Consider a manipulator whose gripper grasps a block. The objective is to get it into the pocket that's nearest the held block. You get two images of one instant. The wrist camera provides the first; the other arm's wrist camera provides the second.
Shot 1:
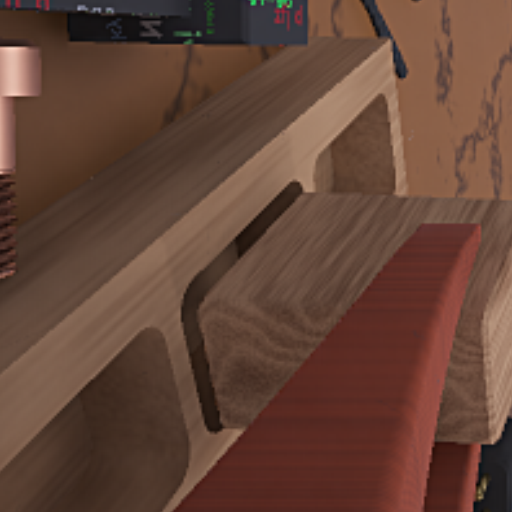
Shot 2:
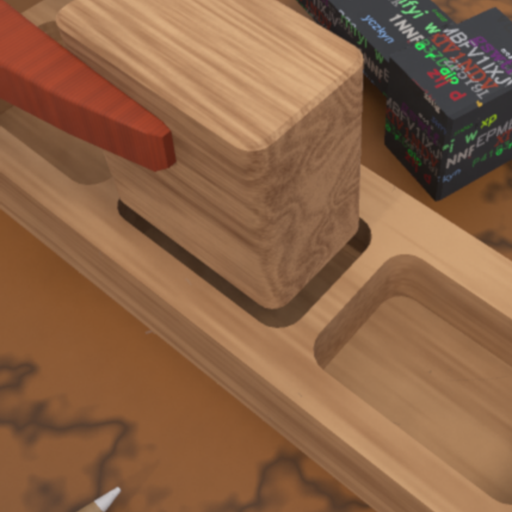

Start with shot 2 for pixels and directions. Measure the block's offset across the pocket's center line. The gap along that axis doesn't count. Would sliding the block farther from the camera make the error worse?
Yes
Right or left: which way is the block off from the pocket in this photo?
It's off to the left.
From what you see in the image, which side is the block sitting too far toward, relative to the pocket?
The left
